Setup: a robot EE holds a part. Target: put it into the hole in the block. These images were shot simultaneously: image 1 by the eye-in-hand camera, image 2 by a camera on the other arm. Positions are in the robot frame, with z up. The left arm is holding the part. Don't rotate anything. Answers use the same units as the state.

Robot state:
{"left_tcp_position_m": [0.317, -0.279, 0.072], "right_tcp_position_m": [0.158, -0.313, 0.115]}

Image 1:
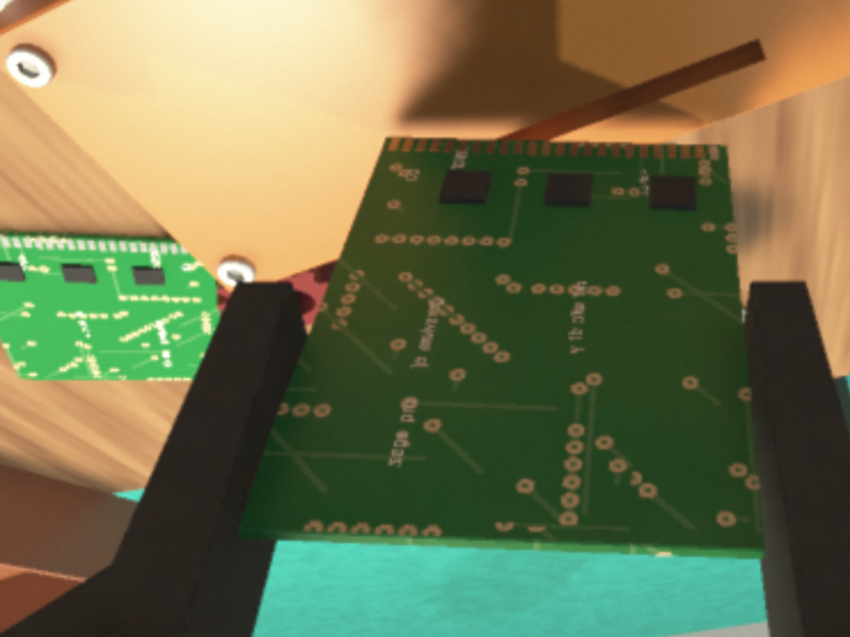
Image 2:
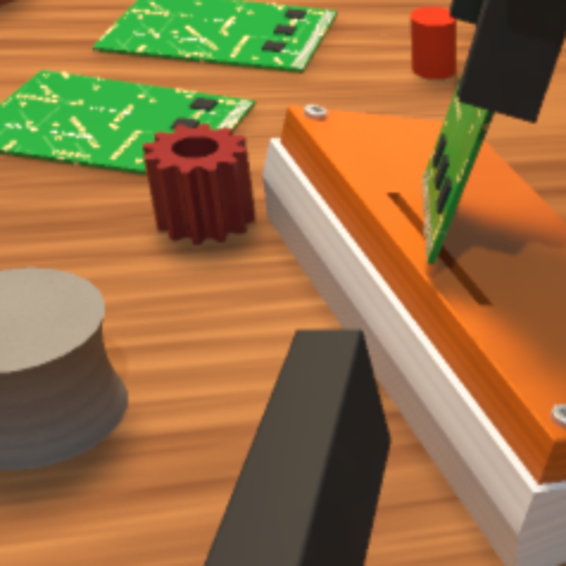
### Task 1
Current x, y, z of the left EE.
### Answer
[0.317, -0.279, 0.072]
